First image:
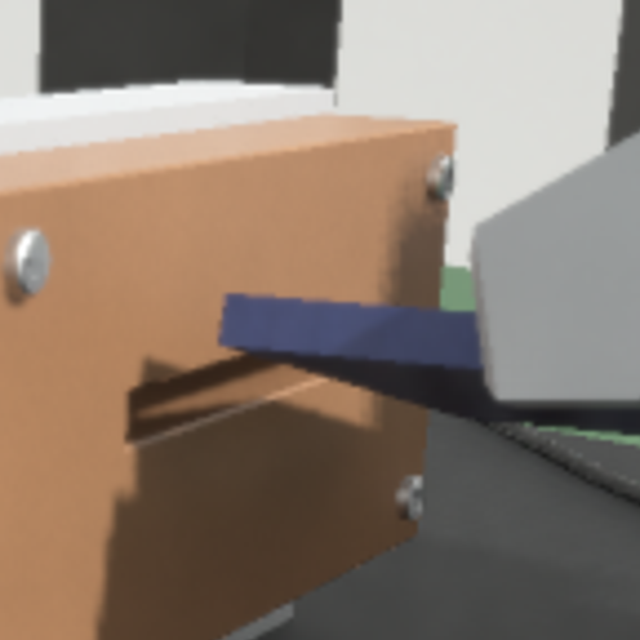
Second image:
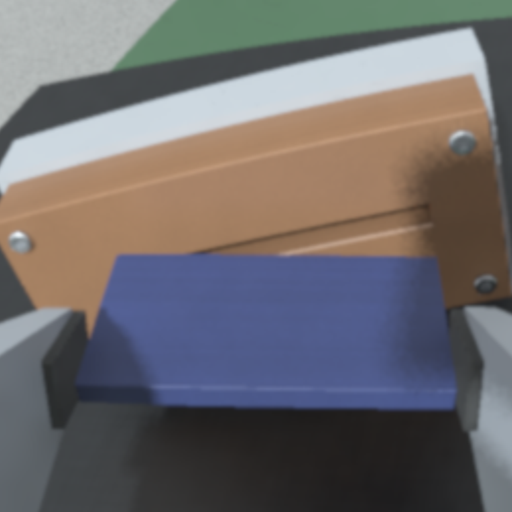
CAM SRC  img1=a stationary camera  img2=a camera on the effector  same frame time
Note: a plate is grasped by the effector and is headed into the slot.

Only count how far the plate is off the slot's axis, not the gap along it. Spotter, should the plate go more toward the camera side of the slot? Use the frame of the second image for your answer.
No

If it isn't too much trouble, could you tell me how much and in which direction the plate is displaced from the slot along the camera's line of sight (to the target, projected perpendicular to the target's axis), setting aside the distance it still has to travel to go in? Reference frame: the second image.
1.6 mm toward the camera

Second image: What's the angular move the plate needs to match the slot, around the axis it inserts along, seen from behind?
14 degrees counterclockwise

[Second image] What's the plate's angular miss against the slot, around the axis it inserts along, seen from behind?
14 degrees clockwise

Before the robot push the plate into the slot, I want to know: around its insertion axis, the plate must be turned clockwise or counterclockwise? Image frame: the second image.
Counterclockwise
